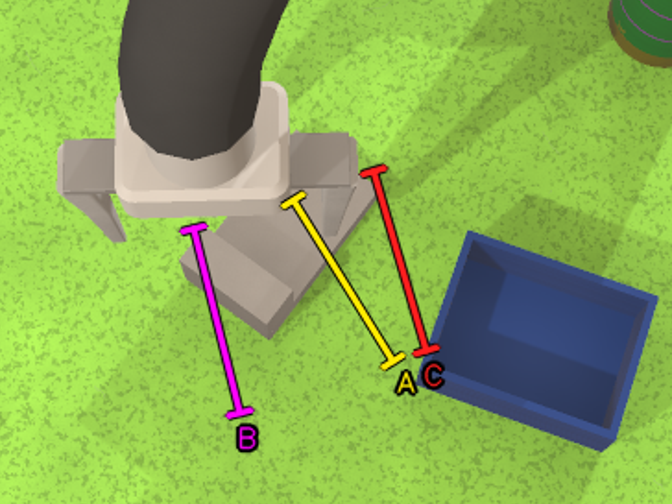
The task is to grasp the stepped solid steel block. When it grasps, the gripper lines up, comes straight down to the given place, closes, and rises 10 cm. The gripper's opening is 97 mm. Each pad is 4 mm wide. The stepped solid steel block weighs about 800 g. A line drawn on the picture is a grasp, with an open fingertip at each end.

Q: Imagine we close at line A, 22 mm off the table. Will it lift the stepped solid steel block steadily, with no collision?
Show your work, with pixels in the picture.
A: Open fingertips: [293, 200] and [393, 361]
Way in: clear.
Between the pads: nothing. They close 8 mm short of it.
Answer: No
